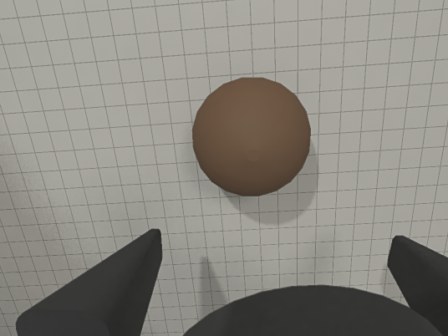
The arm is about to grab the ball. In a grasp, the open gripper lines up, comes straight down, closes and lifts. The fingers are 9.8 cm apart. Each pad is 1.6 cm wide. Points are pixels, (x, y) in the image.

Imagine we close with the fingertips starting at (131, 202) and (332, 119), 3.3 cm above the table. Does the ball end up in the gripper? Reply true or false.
true
